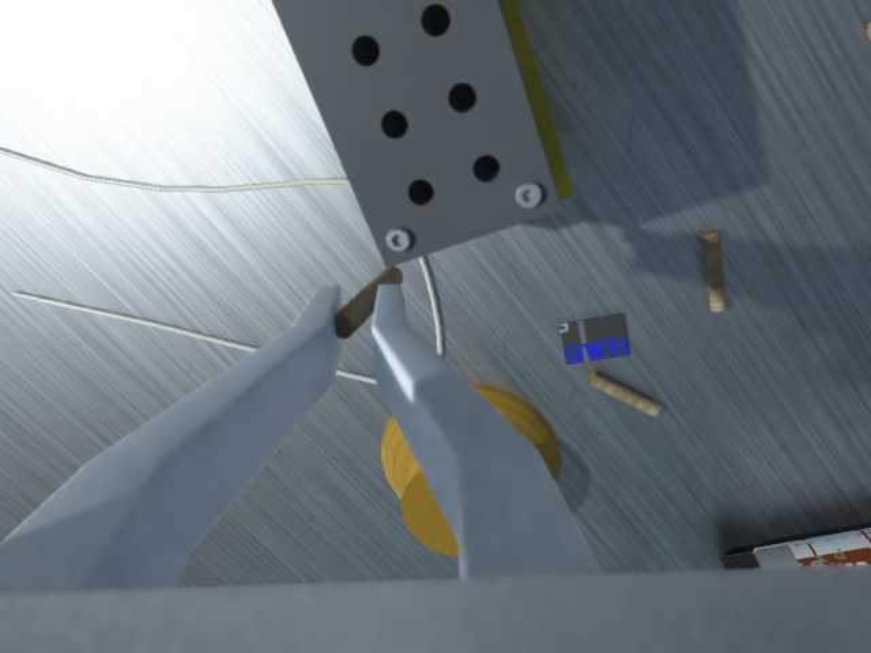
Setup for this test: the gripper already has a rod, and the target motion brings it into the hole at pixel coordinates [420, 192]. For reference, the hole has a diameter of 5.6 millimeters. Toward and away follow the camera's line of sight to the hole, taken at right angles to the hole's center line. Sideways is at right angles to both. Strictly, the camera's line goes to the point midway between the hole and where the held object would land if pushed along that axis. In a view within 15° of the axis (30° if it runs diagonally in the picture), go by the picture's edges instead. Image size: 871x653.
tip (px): (392, 276)
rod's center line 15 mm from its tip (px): (367, 301)
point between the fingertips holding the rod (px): (361, 312)
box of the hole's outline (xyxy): [407, 179, 434, 205]
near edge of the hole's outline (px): (427, 181)
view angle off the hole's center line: 16°
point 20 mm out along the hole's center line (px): (405, 217)
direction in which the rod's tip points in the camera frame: [0.29, -0.42, 0.86]
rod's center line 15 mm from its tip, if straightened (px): (379, 301)
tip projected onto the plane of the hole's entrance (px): (393, 275)
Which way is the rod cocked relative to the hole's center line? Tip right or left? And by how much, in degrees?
8° right
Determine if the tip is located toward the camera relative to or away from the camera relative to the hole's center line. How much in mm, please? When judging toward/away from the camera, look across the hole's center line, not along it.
19.9 mm away
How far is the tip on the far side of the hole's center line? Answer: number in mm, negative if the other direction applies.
+19.9
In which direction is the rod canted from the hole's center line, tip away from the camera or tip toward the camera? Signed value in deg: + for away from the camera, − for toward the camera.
-5
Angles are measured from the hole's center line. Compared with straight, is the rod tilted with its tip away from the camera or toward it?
It's tilted with its tip toward the camera.
